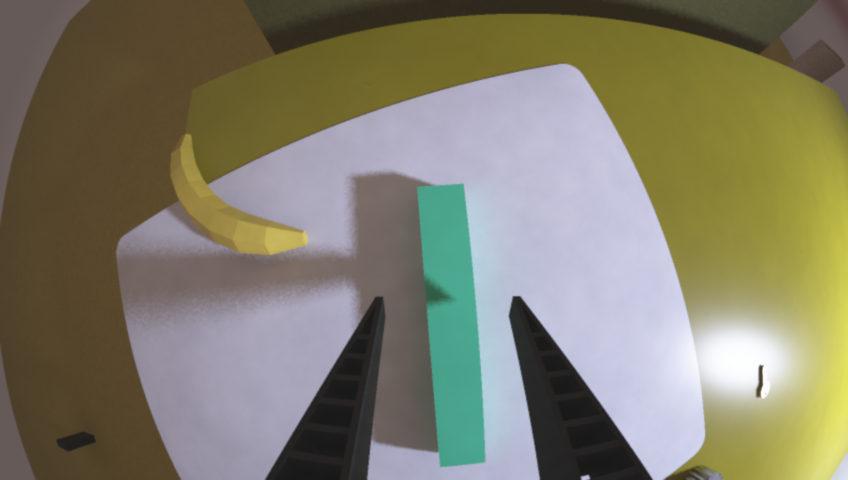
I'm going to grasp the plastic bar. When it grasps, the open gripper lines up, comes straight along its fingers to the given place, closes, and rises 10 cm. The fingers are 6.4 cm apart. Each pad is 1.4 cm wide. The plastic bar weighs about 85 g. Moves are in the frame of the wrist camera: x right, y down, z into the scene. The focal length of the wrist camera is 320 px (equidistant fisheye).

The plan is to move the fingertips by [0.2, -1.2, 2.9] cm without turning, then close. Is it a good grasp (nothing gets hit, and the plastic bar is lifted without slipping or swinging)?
Yes.
